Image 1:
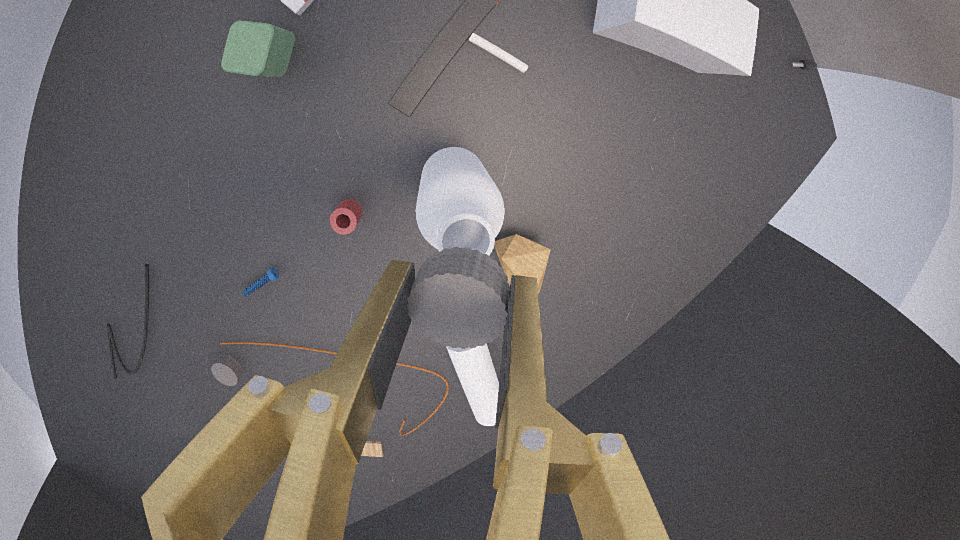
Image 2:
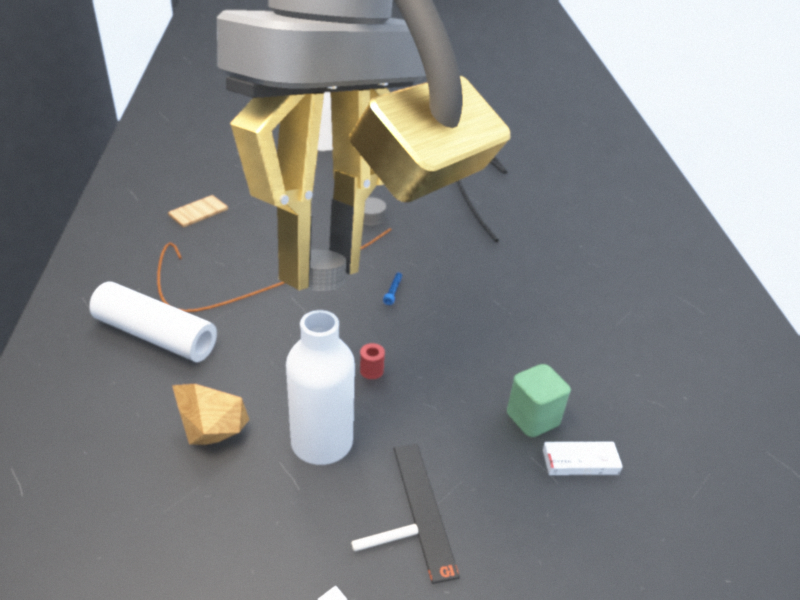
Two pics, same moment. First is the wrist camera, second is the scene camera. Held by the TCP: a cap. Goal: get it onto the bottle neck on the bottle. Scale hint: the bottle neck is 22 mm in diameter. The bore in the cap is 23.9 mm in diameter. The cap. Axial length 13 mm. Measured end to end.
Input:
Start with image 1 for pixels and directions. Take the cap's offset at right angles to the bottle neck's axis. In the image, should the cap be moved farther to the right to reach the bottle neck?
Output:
Yes

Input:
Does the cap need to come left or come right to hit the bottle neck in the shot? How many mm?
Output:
Right, 3.8 mm

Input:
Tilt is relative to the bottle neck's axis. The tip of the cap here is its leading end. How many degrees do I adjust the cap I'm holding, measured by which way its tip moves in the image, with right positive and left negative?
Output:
-14°

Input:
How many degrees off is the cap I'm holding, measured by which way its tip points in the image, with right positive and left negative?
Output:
14°

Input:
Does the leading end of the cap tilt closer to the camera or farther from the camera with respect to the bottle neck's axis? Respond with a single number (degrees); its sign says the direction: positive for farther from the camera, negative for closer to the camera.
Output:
-7

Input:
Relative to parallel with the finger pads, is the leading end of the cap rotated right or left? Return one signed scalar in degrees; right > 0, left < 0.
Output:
0

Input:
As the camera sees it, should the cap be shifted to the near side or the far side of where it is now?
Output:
the near side

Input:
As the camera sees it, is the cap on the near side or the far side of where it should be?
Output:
the far side

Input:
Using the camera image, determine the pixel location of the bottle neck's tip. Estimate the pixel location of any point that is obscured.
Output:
(466, 241)

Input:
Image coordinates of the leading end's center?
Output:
(462, 286)

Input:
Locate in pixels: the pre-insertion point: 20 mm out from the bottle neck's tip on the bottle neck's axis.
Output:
(471, 265)

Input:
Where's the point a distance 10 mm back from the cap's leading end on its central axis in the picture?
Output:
(457, 307)

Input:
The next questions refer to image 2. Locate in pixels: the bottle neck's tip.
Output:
(319, 322)

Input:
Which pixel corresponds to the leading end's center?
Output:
(318, 280)

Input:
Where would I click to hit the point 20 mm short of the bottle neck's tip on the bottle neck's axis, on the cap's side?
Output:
(319, 295)

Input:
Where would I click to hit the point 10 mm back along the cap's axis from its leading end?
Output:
(319, 263)

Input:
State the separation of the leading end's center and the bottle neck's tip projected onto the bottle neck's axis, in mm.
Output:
27.4 mm

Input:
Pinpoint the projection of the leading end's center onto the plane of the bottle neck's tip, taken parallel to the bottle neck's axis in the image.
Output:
(319, 316)

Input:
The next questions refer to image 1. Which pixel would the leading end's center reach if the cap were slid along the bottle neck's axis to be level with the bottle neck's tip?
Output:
(457, 250)

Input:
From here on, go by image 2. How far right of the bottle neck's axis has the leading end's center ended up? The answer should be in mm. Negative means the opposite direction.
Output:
0.0
